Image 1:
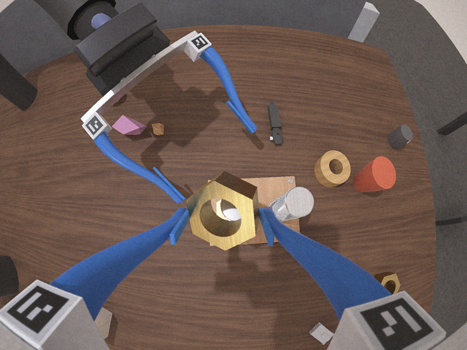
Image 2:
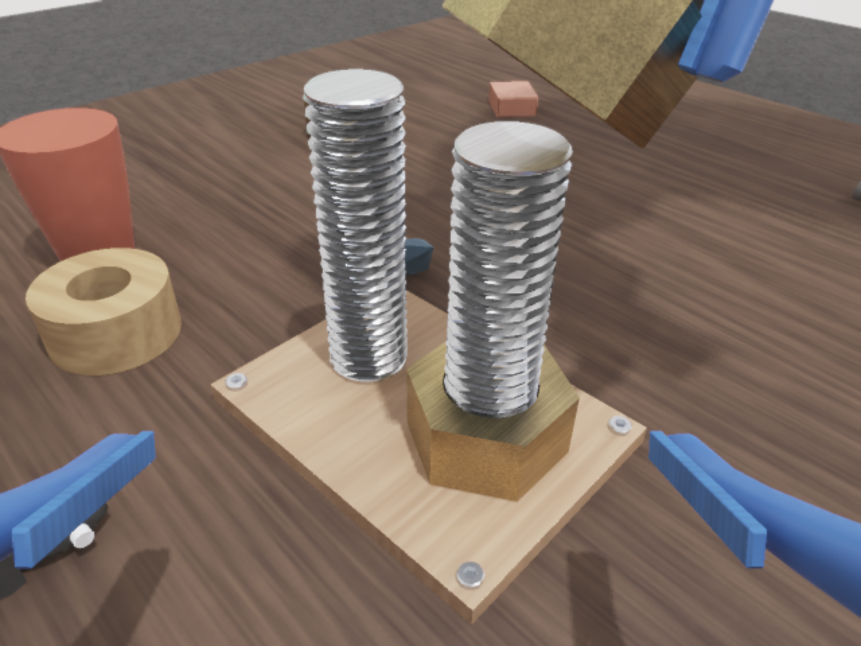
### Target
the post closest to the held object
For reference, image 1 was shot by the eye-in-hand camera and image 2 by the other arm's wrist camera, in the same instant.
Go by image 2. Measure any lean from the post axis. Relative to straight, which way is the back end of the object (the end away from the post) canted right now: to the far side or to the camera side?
Far side
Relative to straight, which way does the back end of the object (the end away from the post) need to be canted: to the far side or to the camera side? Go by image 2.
Camera side
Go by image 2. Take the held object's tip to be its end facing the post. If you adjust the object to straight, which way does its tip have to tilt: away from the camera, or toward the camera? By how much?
Away from the camera, 17 degrees
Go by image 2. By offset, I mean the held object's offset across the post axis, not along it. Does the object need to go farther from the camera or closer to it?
Farther from the camera, by 2.6 mm.
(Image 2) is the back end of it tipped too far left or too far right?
right
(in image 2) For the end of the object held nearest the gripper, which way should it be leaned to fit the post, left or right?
left
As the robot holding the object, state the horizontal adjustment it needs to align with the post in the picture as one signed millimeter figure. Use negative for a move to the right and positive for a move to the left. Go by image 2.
+4.4 mm
